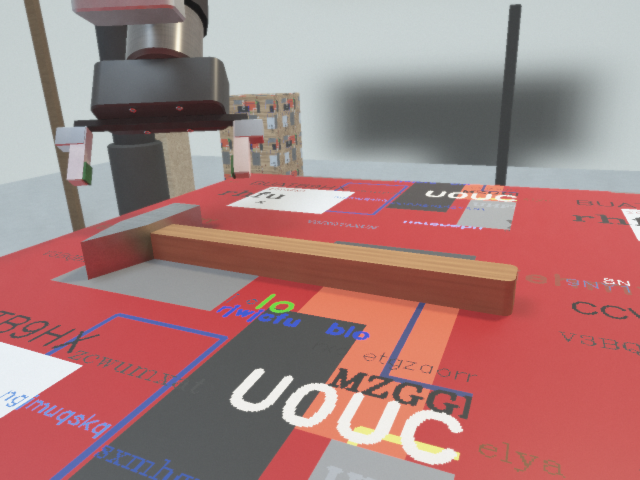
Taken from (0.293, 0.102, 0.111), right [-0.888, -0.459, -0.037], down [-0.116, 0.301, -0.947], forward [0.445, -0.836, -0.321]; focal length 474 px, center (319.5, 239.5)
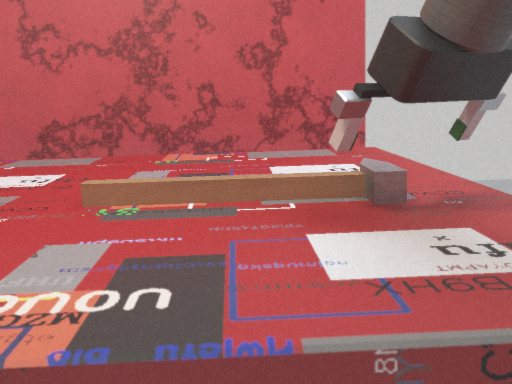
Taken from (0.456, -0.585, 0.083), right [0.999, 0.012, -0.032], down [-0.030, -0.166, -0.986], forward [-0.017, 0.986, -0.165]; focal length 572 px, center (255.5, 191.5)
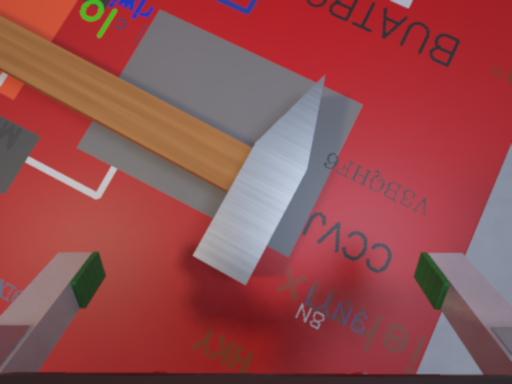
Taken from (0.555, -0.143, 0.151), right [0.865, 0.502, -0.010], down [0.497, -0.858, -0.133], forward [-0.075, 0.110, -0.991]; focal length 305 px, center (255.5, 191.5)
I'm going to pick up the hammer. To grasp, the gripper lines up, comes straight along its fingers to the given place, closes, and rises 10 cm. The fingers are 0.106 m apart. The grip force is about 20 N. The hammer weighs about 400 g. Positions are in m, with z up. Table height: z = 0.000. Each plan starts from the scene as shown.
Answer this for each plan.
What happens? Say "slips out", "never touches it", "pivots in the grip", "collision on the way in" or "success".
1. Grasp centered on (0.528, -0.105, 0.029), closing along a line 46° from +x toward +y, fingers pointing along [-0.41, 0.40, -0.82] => never touches it
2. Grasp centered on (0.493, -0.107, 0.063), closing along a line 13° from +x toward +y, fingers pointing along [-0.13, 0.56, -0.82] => never touches it
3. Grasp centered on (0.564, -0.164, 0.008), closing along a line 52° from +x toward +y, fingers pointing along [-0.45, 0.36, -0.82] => slips out
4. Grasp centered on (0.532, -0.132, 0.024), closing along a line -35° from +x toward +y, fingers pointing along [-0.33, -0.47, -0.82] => slips out
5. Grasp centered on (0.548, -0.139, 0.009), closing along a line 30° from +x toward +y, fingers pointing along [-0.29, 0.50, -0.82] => success
